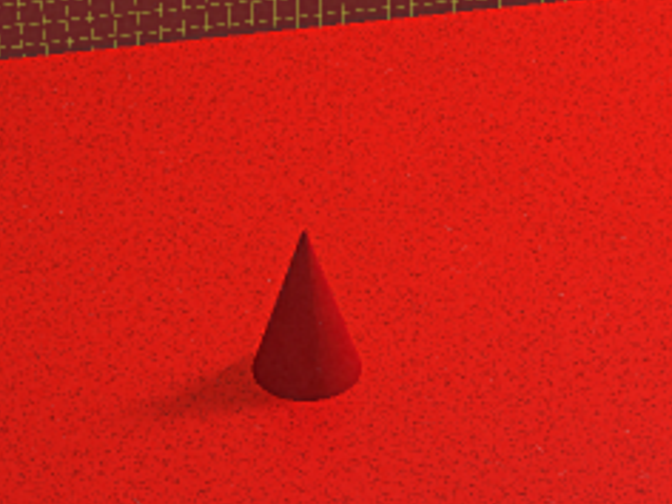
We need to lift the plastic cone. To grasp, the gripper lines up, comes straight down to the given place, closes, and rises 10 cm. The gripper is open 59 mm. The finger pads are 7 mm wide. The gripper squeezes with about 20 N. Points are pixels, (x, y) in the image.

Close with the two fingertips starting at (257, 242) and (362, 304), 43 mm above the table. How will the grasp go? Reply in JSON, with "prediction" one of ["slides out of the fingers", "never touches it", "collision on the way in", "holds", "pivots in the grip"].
{"prediction": "holds"}
